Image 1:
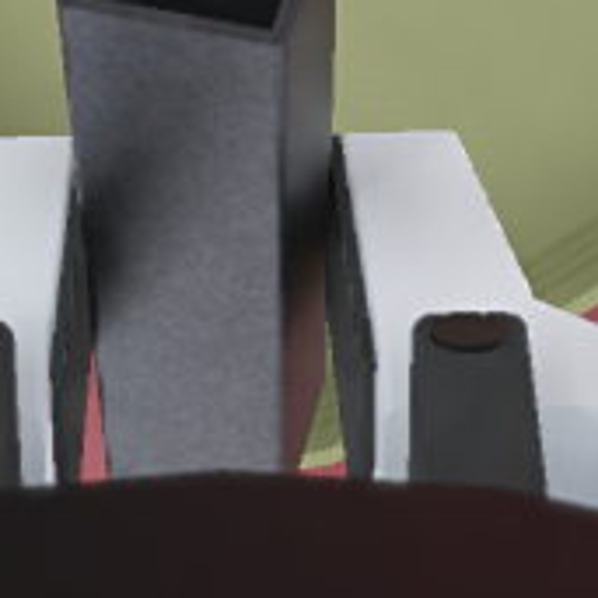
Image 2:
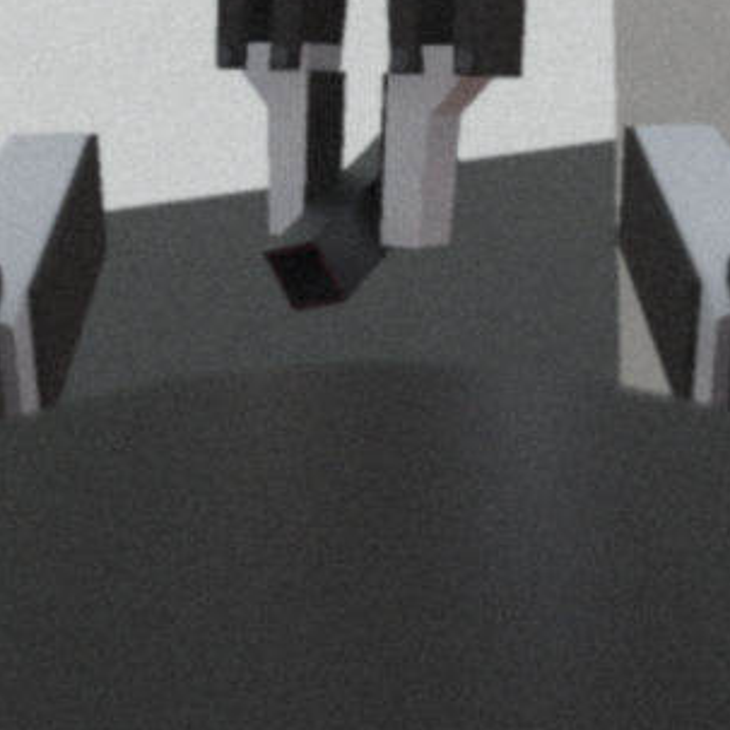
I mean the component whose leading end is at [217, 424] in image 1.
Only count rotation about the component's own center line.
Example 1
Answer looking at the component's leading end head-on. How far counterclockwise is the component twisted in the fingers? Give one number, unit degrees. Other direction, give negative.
16

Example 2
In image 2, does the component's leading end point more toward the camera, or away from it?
Toward

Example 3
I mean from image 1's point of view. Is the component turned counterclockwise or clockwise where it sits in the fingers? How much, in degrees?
Clockwise, 16 degrees

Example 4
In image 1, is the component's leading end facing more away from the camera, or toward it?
Away
